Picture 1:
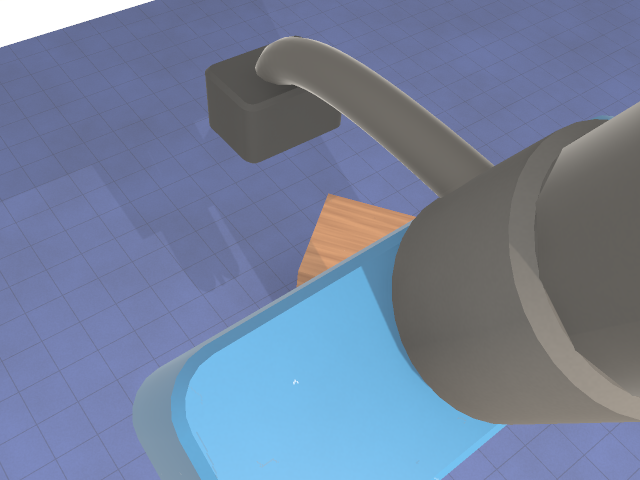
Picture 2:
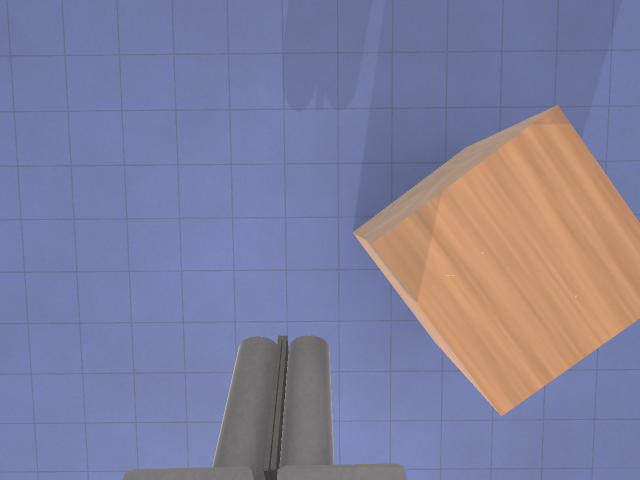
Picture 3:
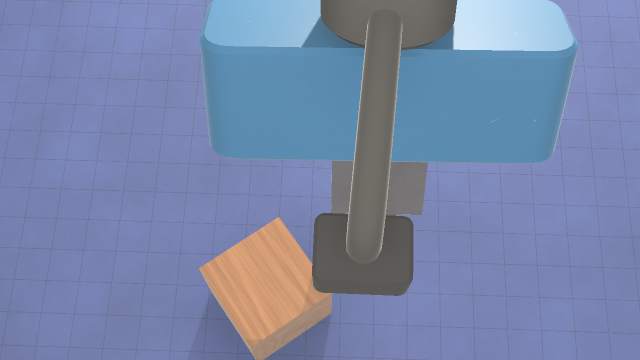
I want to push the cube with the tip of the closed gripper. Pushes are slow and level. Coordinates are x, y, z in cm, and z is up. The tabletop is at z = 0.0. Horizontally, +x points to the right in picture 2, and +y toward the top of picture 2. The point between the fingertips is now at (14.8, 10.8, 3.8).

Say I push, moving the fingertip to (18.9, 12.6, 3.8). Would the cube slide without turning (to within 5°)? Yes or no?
Yes
